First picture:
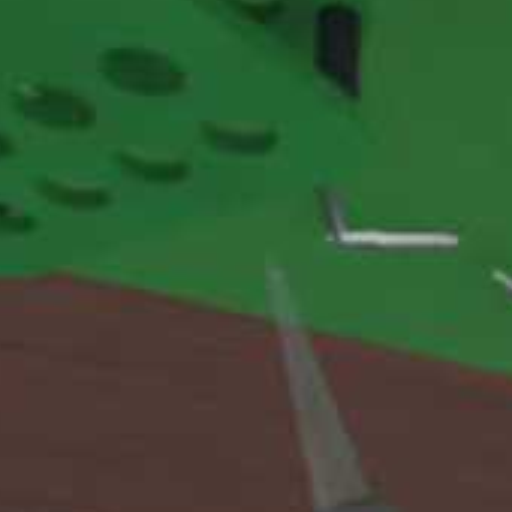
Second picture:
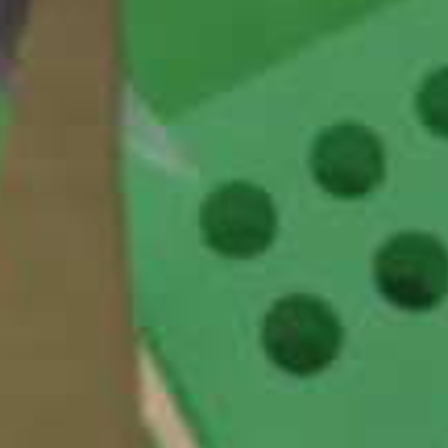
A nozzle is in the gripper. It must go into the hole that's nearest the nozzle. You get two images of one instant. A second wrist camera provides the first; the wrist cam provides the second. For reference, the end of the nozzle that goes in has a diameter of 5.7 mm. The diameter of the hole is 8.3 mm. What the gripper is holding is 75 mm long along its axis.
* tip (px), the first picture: (269, 257)
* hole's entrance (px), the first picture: (237, 135)
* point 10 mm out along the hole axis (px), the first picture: (233, 221)
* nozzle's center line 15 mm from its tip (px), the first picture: (308, 384)
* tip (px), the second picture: (196, 178)
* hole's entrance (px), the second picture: (238, 219)
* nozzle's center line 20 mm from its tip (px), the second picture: (119, 114)
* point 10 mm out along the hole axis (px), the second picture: (239, 191)
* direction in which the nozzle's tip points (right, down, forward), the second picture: [0.31, 0.43, 0.85]
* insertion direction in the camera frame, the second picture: [0.00, 0.46, 0.89]
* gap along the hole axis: 14.1 mm
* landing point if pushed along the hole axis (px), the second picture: (199, 219)
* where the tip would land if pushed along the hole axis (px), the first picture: (275, 135)
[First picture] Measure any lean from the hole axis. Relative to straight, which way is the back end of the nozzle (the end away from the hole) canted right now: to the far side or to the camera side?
Camera side
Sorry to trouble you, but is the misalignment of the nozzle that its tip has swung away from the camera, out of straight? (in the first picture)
Yes
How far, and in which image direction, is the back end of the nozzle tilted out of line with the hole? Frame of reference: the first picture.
17° to the right
